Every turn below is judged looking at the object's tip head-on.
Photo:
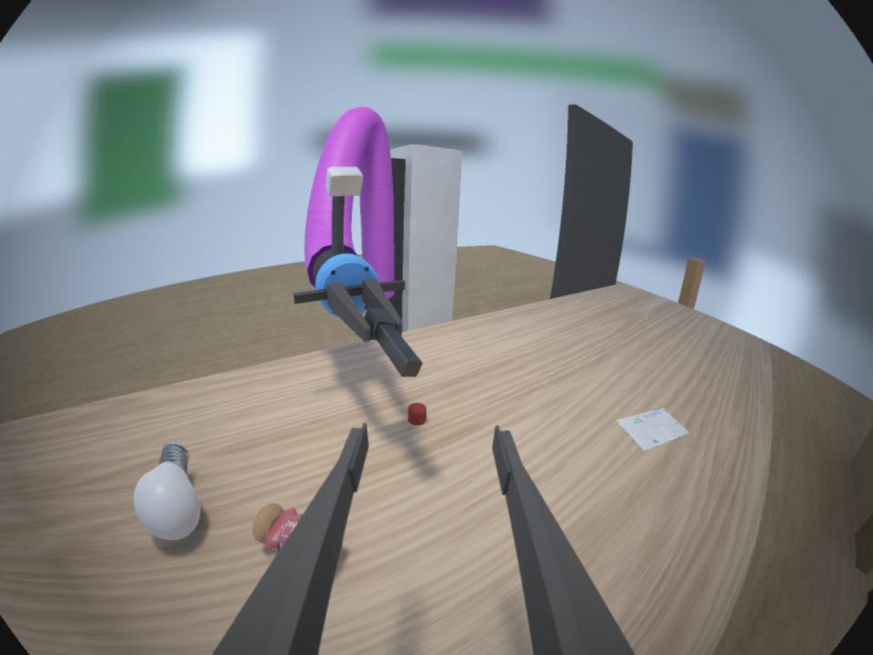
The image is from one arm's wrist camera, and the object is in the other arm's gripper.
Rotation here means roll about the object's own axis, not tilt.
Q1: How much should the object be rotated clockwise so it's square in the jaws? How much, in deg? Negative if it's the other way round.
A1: -17
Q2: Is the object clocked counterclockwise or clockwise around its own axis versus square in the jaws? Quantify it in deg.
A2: clockwise, 17°
